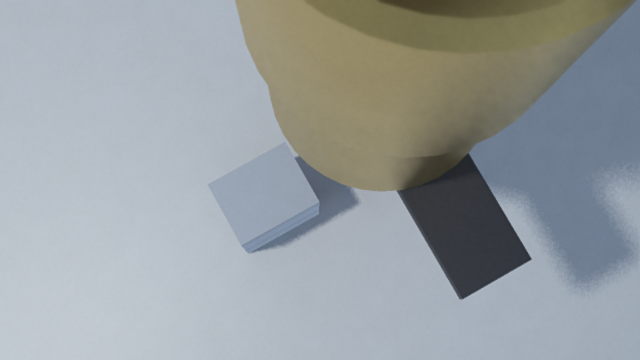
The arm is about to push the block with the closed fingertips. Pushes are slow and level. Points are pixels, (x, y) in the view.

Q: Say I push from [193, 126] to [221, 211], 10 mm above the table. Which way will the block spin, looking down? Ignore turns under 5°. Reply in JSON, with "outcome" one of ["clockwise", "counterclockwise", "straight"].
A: {"outcome": "counterclockwise"}
